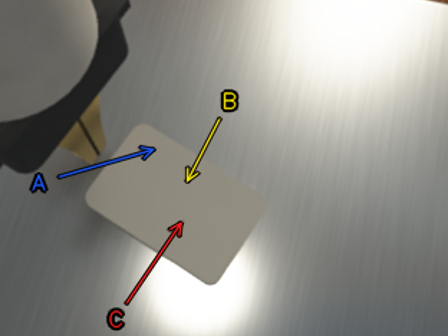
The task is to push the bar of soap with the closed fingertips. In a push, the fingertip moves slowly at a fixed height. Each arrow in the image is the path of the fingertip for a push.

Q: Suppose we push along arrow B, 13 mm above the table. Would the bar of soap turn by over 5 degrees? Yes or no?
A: No
